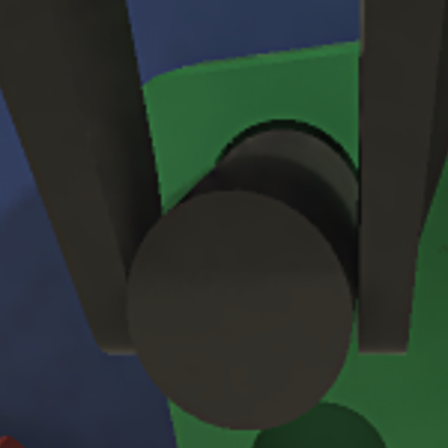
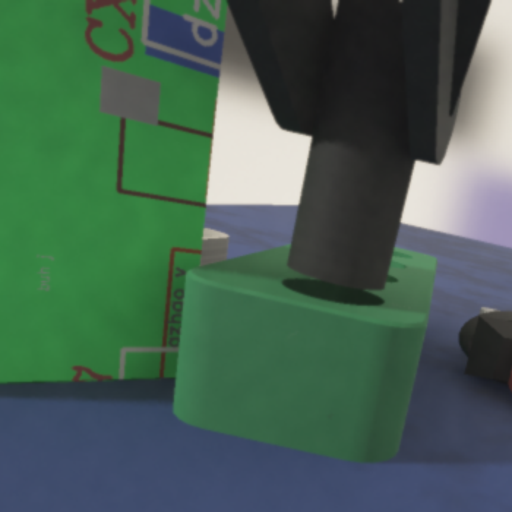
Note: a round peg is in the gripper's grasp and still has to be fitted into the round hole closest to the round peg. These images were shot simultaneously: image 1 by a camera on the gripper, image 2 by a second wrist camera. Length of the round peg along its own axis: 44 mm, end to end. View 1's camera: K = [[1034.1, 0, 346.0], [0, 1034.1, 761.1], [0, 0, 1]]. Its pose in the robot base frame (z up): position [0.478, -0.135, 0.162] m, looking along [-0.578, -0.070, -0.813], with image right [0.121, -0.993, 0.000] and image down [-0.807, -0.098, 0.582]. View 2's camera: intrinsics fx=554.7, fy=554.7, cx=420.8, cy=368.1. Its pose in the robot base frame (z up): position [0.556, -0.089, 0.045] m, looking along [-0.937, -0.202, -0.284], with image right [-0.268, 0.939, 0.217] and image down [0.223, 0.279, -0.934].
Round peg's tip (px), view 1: (285, 222)
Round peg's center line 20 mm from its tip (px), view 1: (268, 258)
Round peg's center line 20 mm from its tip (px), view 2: (360, 166)
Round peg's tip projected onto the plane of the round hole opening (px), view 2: (333, 291)
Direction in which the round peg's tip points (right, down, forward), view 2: [-0.26, 0.93, 0.27]
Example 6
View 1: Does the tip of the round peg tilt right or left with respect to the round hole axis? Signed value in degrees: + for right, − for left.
2
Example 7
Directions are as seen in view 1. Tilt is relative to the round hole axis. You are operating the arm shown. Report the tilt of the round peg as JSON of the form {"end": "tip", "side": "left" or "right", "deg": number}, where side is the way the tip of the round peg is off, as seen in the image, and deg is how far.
{"end": "tip", "side": "right", "deg": 2}
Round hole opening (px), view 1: (285, 215)
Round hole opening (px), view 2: (333, 291)
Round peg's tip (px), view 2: (336, 275)
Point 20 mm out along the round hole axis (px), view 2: (353, 182)
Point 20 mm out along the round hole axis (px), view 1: (276, 246)
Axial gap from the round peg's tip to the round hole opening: 2.9 mm
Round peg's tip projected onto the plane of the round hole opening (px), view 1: (286, 218)
